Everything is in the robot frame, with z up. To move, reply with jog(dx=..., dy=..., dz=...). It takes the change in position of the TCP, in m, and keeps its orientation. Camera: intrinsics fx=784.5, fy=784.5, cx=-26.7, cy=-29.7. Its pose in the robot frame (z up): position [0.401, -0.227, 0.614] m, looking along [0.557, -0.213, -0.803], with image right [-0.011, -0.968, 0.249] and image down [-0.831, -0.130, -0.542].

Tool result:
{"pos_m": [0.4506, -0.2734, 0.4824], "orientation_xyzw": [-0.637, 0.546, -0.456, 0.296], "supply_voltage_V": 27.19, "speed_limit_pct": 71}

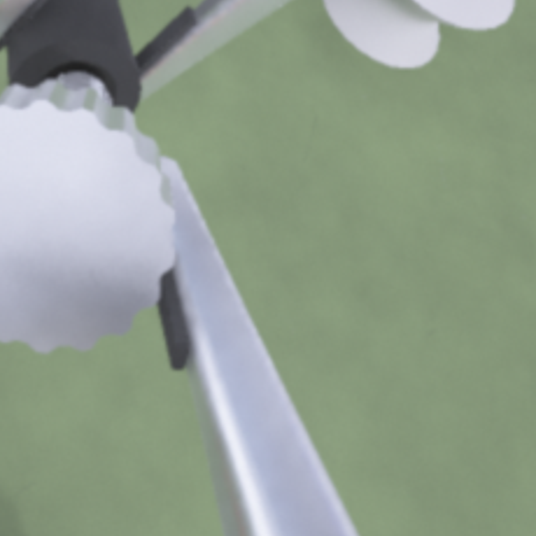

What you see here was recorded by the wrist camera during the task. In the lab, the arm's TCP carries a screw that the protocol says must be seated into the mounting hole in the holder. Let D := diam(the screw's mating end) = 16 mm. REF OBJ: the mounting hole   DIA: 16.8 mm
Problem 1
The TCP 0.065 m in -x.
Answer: jog(dx=-0.0650, dy=0.0000, dz=0.0000)
